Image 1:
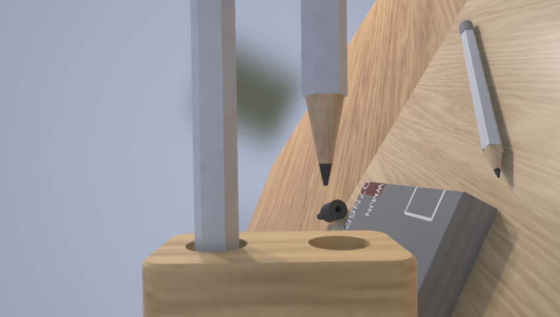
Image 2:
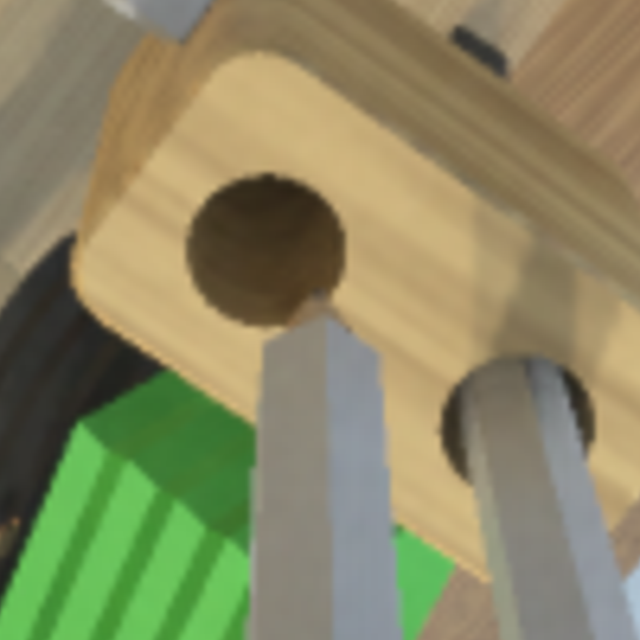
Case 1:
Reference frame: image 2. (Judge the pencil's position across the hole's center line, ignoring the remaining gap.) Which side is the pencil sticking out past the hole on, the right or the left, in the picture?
right
